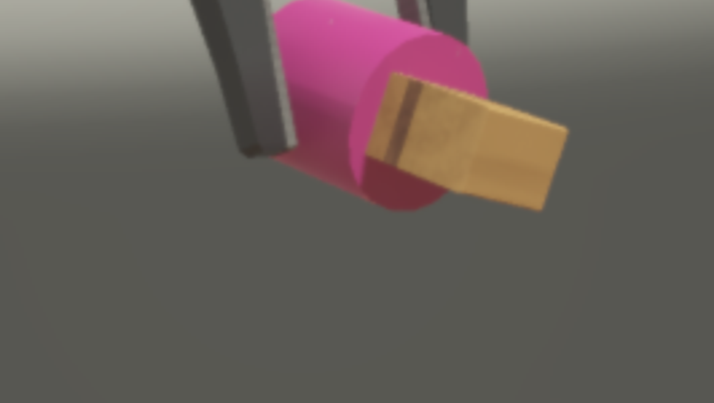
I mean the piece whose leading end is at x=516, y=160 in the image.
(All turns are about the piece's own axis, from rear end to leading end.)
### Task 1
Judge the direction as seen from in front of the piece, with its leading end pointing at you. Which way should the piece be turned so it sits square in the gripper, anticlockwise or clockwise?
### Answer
Anticlockwise
